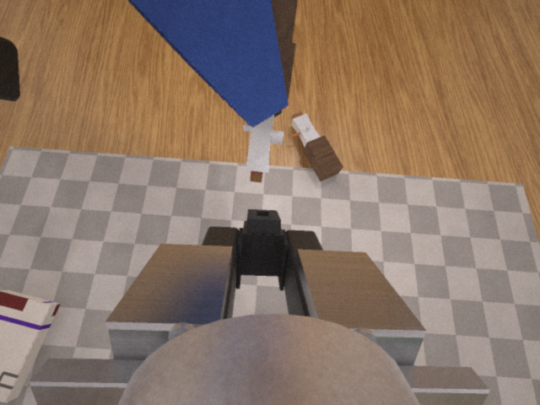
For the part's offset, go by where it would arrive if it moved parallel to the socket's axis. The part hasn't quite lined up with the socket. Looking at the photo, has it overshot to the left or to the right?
It has overshot to the left.
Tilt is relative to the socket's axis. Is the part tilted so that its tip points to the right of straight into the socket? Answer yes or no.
no
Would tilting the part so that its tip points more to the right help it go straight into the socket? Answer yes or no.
yes
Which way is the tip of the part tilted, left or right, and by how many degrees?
Left, 3 degrees
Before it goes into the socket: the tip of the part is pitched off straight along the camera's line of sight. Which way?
Away from the lens
